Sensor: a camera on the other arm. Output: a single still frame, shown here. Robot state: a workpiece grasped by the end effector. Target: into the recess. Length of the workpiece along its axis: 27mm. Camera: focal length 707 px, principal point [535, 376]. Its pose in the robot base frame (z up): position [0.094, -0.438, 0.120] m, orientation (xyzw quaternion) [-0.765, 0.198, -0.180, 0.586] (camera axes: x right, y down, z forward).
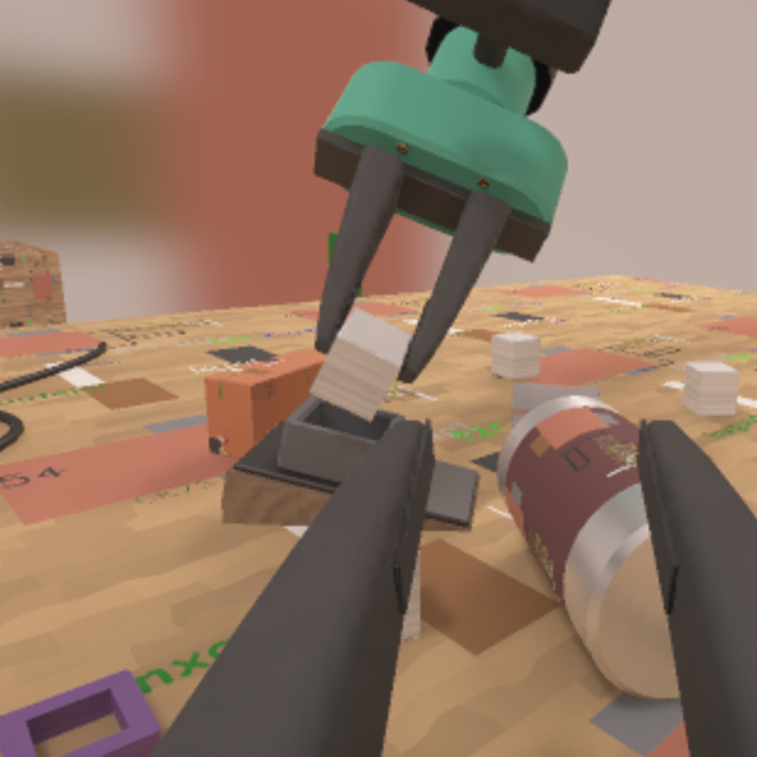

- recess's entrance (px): [349, 417]
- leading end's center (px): [348, 391]
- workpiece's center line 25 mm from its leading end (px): [375, 339]
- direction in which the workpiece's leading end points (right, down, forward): [-0.50, 0.74, 0.45]
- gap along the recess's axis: 15 mm
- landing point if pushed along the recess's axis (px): [339, 428]
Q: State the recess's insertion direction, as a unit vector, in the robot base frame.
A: [-0.20, 0.12, -0.97]
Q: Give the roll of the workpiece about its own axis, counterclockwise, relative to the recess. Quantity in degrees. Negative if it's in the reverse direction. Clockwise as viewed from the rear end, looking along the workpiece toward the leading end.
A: +4
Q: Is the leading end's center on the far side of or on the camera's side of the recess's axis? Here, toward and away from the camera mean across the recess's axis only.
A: camera's side
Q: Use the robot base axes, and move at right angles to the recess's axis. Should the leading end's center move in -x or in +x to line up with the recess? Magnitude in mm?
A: +x, 7 mm
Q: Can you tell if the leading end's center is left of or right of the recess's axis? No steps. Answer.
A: left
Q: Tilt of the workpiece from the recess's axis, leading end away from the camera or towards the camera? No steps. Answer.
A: away
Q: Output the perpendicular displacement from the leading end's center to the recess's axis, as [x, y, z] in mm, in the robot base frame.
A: [7.1, 11.4, -0.1]
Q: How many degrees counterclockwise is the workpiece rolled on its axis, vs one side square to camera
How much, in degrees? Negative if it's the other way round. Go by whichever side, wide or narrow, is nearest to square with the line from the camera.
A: +1
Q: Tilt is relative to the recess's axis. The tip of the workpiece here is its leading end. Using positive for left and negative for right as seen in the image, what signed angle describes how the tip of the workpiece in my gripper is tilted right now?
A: 12°
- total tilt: 21°
